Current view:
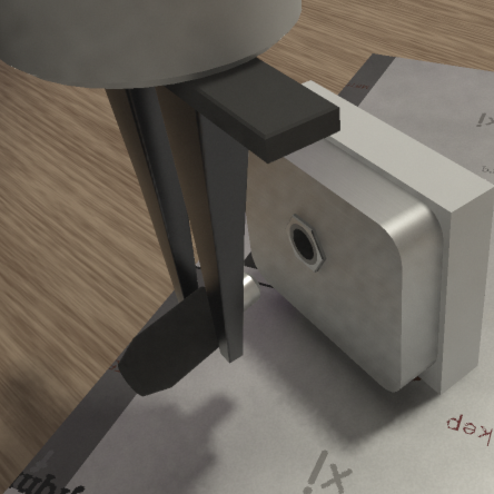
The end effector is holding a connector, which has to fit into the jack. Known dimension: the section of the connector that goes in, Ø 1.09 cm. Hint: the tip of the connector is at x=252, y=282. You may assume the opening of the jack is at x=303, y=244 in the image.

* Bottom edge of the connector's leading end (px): x=259, y=292
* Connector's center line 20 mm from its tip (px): x=201, y=323
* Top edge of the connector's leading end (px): x=244, y=272
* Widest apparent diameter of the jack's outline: 34 px
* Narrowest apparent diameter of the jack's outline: 15 px
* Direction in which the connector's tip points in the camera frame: [0.62, -0.48, 0.61]
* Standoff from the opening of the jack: 23 mm
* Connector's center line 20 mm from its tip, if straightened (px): x=194, y=314
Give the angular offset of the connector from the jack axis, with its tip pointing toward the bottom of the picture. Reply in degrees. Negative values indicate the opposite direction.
-9
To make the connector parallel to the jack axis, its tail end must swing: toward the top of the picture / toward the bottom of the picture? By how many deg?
9 degrees up
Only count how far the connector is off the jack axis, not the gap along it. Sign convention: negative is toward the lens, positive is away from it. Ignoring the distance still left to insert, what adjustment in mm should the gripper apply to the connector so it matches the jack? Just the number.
3
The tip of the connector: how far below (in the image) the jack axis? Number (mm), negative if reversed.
3
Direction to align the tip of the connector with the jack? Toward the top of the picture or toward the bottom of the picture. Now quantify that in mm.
3 mm up
